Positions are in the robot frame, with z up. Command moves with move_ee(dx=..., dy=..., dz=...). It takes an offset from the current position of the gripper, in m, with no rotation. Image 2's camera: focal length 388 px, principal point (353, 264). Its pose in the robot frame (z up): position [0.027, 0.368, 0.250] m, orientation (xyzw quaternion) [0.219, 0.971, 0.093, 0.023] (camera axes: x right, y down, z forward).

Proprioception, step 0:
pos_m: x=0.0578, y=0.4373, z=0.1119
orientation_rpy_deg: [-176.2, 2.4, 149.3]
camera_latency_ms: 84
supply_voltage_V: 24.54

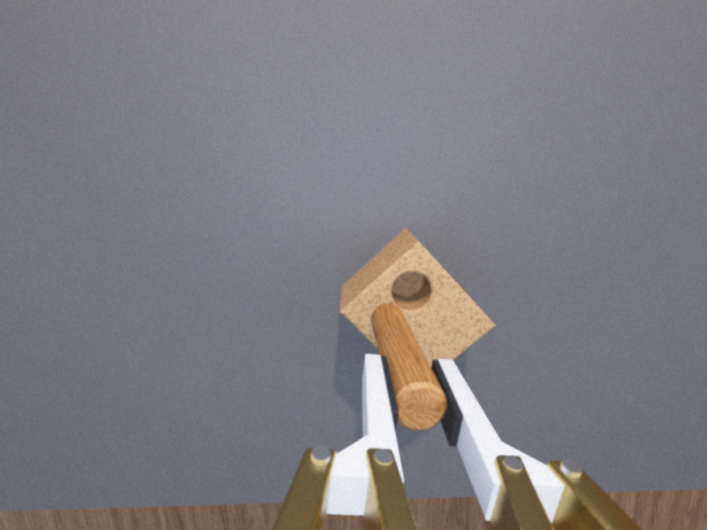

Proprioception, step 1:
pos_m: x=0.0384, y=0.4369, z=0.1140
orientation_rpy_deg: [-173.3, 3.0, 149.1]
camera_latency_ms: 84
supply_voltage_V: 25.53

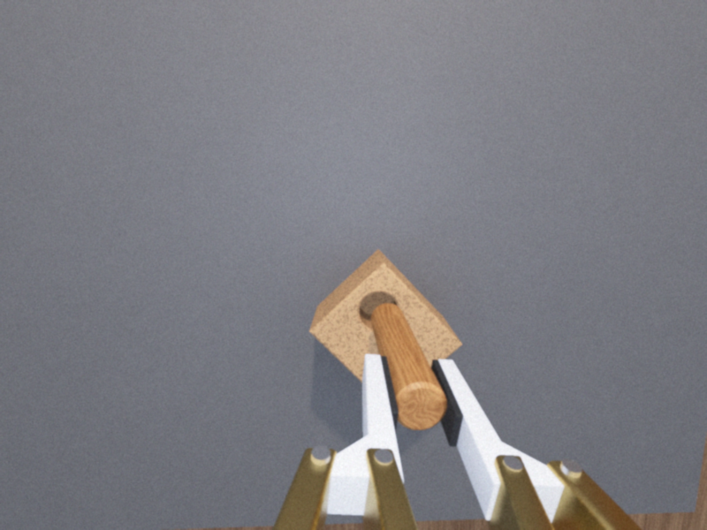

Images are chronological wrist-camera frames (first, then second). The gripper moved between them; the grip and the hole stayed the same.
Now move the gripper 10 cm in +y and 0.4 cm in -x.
move_ee(dx=-0.0040, dy=0.1000, dz=0.0000)
